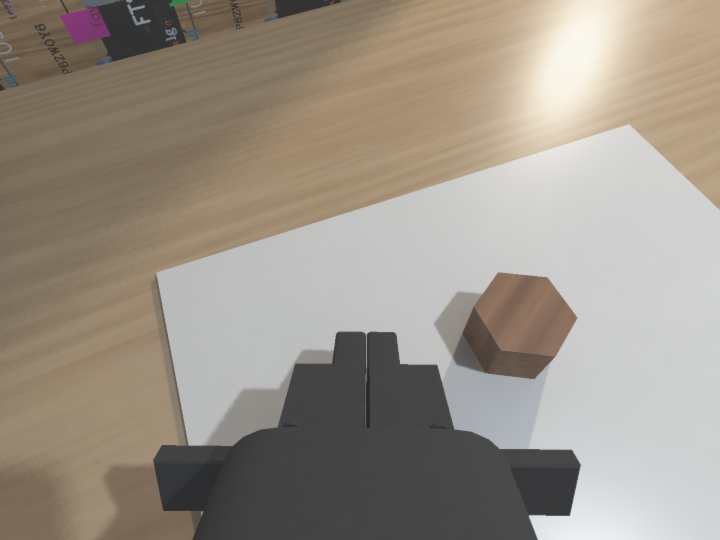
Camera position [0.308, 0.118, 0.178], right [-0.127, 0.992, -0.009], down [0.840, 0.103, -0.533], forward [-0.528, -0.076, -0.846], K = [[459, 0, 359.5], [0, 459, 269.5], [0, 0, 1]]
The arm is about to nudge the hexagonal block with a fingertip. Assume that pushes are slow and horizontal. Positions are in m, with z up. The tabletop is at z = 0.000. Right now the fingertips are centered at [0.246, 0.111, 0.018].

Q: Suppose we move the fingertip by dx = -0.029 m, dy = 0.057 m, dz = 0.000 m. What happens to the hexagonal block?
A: It slides, and turns clockwise by about 25° (seen from above).

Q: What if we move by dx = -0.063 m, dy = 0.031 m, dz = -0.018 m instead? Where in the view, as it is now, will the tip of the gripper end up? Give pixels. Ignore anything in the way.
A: [449, 253]

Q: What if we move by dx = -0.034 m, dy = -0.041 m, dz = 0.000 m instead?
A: [277, 268]

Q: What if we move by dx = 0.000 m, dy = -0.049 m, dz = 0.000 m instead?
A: [236, 342]

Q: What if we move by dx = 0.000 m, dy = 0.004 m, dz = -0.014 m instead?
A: [375, 372]

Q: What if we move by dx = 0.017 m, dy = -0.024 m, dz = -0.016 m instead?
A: [298, 406]
